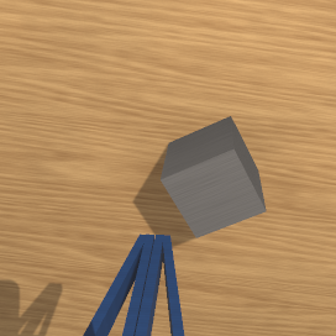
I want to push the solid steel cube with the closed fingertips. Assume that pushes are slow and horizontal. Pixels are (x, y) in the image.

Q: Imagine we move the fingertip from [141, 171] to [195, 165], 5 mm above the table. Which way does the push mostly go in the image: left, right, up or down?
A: right

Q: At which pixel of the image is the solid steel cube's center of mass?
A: [214, 174]

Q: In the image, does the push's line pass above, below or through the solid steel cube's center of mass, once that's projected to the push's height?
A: Through it

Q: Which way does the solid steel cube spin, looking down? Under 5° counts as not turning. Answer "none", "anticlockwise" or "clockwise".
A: none
